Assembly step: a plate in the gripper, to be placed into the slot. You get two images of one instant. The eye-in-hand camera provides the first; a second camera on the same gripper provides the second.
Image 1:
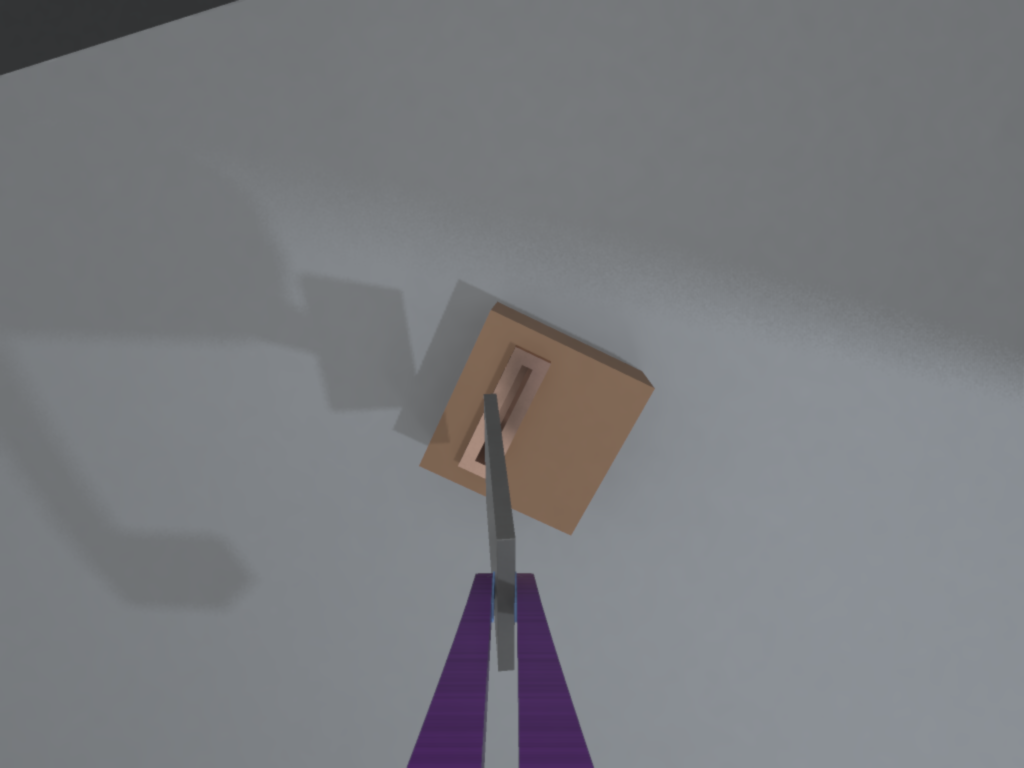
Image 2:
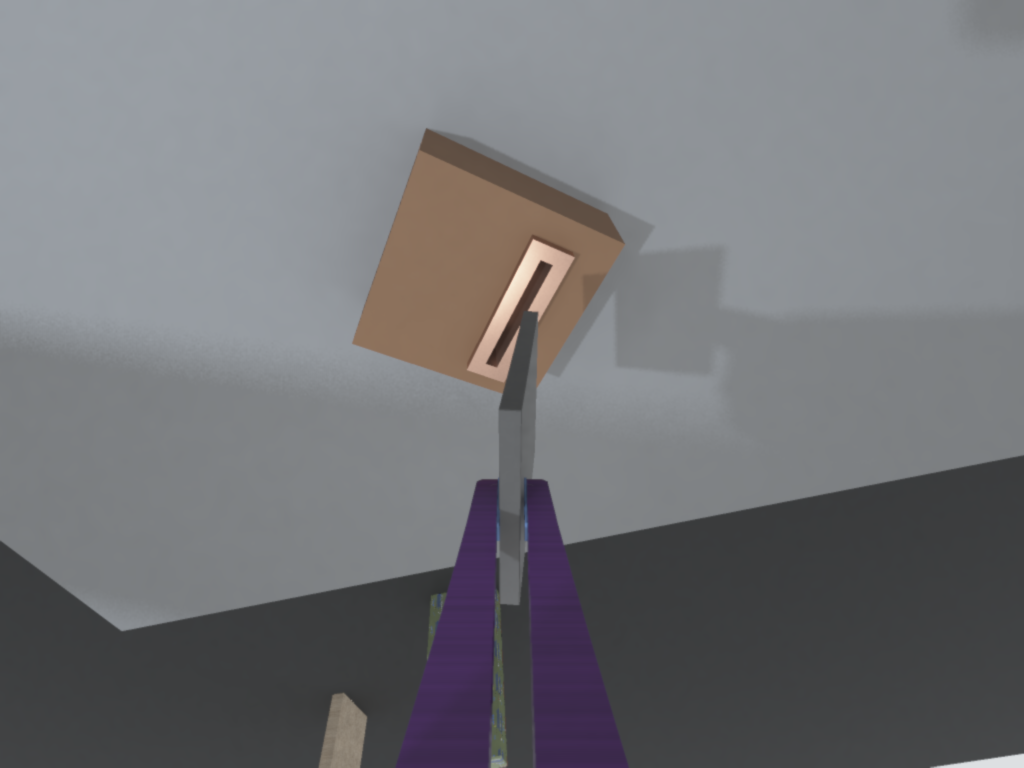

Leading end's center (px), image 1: [491, 451]
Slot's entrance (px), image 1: [503, 416]
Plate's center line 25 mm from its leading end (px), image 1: [494, 490]
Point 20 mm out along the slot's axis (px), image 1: [499, 430]
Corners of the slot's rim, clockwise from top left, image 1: [522, 364], [532, 369], [485, 465], [474, 460]
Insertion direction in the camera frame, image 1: [0.06, -0.25, 0.97]
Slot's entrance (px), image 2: [517, 317]
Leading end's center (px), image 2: [529, 384]
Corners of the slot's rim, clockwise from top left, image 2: [540, 259], [553, 265], [496, 367], [485, 363]
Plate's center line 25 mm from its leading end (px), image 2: [525, 414]
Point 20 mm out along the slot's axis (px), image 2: [520, 341]
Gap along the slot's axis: 48.1 mm
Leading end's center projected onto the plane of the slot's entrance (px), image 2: [520, 318]
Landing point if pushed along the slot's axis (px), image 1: [500, 415]
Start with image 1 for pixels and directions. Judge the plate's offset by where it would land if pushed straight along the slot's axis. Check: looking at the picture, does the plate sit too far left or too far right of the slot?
Too far left
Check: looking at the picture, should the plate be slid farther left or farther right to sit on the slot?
Farther right
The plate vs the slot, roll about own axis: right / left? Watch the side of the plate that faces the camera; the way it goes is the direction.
Left
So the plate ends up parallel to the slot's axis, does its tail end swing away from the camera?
No
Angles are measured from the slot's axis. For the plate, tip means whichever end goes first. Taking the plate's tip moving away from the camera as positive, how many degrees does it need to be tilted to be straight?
11°
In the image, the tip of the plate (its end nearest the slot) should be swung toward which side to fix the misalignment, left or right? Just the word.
right
